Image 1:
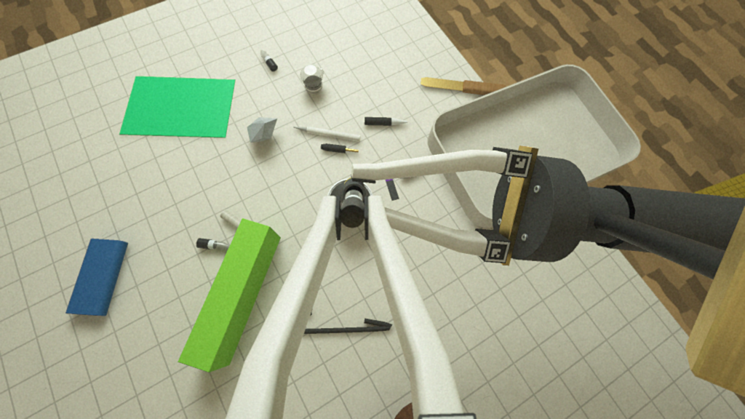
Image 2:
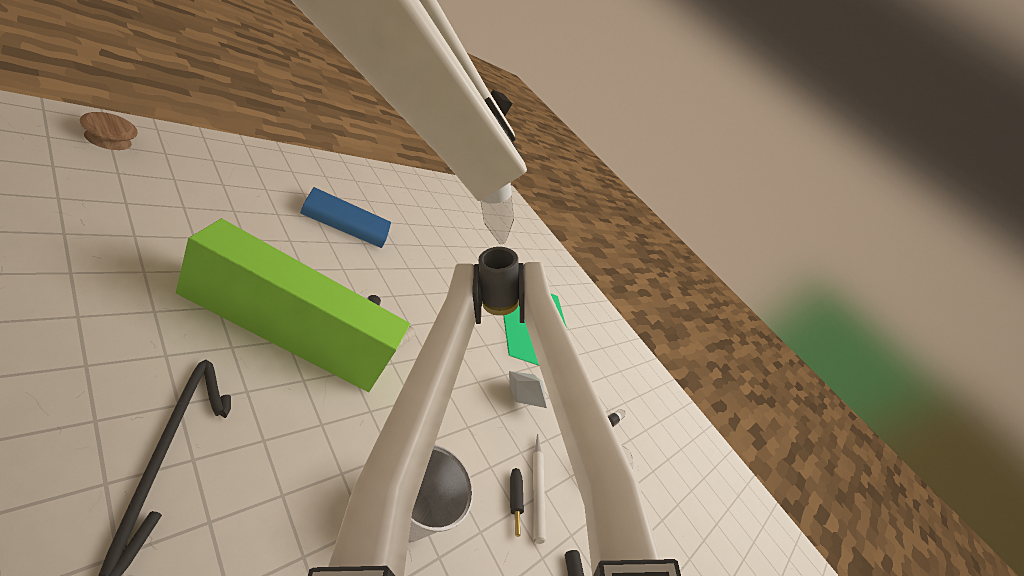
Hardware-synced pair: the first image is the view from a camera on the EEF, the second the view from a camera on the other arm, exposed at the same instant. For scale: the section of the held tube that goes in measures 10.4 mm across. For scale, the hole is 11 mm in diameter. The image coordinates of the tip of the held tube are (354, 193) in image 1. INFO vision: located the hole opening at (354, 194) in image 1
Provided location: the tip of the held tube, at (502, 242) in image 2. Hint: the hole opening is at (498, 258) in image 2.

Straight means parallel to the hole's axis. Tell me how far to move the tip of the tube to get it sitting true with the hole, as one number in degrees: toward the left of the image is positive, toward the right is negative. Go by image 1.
2°
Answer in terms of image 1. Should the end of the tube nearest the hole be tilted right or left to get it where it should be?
left
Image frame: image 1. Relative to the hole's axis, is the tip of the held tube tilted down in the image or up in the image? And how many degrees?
Up, 4 deg
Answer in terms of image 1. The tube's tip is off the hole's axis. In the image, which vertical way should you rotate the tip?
Down
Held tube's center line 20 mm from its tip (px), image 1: (353, 204)
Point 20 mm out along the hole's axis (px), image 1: (354, 201)
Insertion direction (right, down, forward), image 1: [-0.07, -0.26, 0.96]
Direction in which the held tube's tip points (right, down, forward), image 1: [-0.04, -0.34, 0.94]
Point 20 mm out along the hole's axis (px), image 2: (495, 211)
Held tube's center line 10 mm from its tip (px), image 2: (498, 218)
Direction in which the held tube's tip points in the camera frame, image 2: [0.09, 0.74, 0.66]
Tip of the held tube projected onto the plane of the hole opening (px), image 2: (502, 257)
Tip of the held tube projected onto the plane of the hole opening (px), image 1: (354, 191)
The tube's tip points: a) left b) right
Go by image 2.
b
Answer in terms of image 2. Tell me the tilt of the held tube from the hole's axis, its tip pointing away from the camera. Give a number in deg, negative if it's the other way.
-1
